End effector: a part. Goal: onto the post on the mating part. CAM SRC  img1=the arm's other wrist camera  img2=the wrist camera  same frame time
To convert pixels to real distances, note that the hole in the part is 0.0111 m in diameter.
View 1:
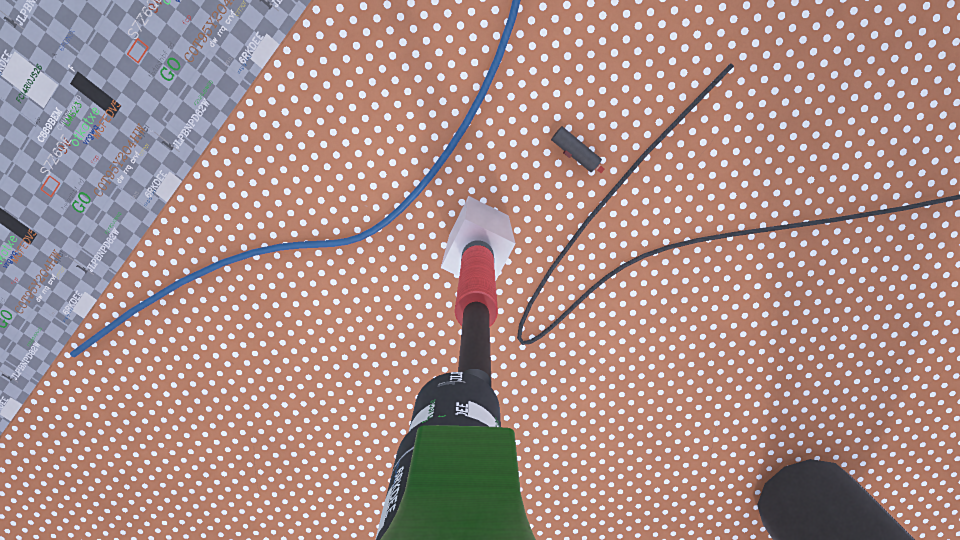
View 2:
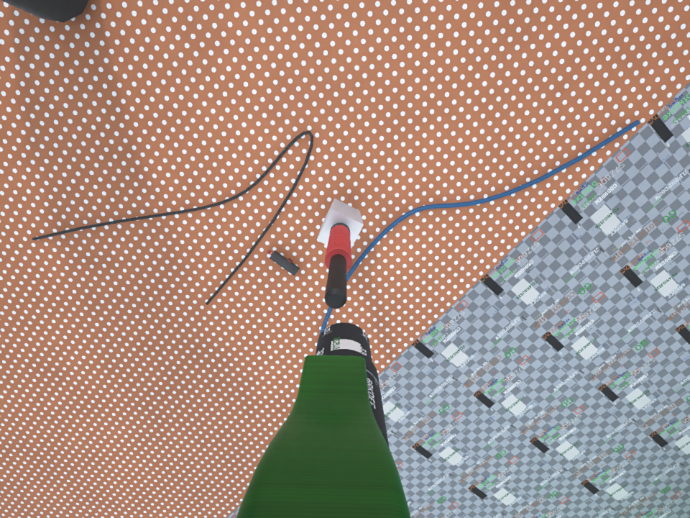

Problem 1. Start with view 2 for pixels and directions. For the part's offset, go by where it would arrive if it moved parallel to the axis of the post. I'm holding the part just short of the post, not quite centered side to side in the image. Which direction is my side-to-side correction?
Leftward.

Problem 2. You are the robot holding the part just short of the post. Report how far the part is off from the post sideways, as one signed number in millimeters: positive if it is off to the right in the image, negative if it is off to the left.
+4 mm

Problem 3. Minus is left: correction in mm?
-4 mm

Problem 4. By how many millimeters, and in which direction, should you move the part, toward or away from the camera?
8 mm toward the camera

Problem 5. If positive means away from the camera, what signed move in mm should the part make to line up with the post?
-8 mm
